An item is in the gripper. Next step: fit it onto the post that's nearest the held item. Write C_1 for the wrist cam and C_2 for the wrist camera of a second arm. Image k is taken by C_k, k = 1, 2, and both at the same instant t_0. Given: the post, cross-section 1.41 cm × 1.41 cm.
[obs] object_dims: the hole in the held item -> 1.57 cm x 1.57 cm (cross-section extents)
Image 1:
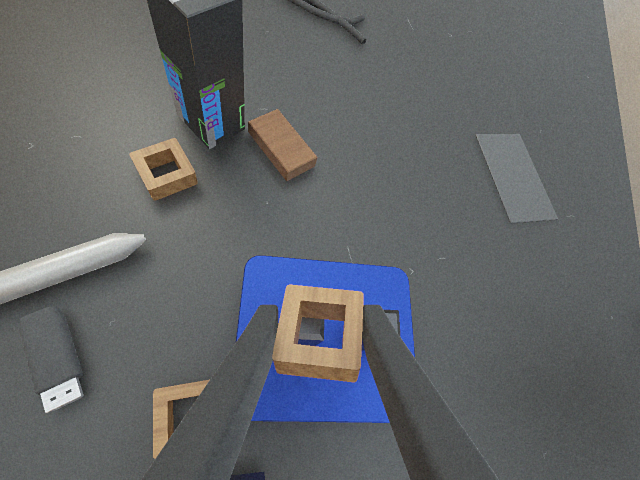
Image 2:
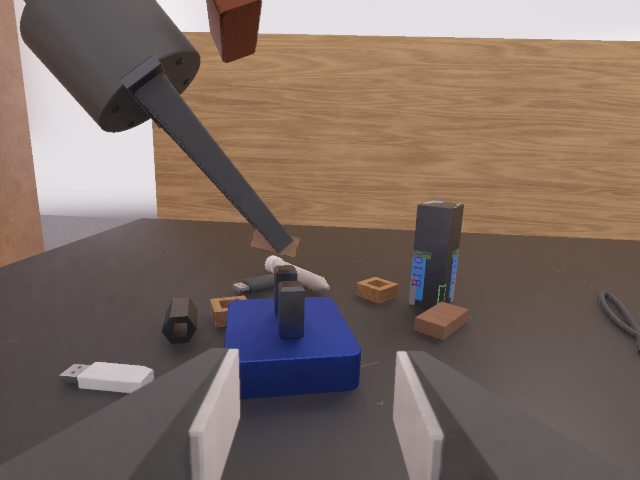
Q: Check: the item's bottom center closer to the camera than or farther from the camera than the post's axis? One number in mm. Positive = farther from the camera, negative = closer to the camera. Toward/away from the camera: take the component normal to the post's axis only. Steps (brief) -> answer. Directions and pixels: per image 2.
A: Image 2: bottom at (273, 251), post at (285, 267)
Image 1: bottom at (320, 339), post at (307, 320)
Let g be the gap along the axis, d the offset away from image 2's camera, and s the offset to the right in image 2
s ≈ -8.2 mm
In image 2 it looks 10.2 mm out along the axis: 0.96 g + 0.29 d = 10.2
In image 1 it looks 7.6 mm across the axis (right is positive): -0.84 d - 0.54 s = 7.6
Solving: g = 11.8 mm, d = -3.8 mm
Answer: -3.8

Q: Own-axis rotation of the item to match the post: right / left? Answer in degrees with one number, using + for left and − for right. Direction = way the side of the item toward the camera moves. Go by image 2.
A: -6

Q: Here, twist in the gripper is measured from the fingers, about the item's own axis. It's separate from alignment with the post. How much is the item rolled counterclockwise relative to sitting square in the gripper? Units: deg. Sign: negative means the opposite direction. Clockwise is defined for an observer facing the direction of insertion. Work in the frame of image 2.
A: -6

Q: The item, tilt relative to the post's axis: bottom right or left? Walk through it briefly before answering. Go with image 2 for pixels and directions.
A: Bottom at (273, 251)
10 mm back along its center line: (277, 236)
If it were straight, that would be at (273, 235)
The difference has a component of 4.0 px right
At about 1.59 px/mm, that's 4.0 / 1.59 = 2.5 mm
Its upper end leans asin(2.5 / 10) = 14° that way, so its bottom points left
Answer: left

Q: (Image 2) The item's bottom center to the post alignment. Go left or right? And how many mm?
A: right, 8.2 mm

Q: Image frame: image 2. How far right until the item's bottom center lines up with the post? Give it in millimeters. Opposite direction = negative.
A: 8.2

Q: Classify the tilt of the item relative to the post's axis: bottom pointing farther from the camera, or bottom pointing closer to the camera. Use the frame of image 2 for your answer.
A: closer

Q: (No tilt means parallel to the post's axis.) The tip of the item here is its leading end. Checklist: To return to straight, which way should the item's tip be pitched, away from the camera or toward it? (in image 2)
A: The tip should be pitched 12° away from the camera.
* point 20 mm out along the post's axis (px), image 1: (316, 310)
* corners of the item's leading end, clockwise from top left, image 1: (289, 301), (360, 308), (357, 383), (275, 373)
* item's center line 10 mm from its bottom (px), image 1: (320, 326)
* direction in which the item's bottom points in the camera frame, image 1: [0.00, 0.63, 0.78]
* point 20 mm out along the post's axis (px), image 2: (286, 237)
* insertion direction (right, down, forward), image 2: [-0.03, 0.97, 0.23]
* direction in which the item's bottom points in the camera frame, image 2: [-0.26, 0.97, -0.01]
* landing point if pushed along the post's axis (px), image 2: (272, 269)
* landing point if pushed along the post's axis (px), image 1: (314, 343)
